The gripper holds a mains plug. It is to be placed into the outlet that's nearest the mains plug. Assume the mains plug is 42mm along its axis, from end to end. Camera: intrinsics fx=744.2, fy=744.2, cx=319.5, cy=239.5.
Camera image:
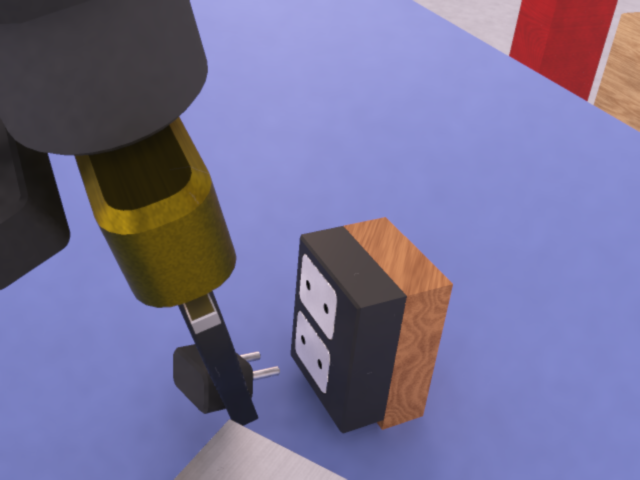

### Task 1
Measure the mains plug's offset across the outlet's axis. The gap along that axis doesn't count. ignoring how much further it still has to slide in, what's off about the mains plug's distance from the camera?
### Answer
it's too far

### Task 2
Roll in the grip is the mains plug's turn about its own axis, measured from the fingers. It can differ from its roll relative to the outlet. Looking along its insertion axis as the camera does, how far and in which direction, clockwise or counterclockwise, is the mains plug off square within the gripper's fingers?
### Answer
It's 24° counterclockwise off square in the fingers.

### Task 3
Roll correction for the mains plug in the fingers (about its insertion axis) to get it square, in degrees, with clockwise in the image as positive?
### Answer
24°

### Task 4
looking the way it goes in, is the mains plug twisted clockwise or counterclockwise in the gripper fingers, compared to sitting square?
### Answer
counterclockwise

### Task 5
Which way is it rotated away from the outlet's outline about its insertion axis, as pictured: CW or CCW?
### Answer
CCW

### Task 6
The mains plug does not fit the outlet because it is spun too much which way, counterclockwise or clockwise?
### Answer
counterclockwise

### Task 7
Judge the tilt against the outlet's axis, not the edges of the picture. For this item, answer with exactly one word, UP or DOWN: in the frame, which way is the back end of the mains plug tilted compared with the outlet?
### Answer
UP

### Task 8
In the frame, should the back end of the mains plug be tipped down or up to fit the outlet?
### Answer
down

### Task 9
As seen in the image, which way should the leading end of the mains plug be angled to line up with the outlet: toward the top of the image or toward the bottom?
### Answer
top

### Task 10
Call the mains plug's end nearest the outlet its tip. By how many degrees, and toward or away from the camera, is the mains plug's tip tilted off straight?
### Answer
9 degrees, away from the camera.

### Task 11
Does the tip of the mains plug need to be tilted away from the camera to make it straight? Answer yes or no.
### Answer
no
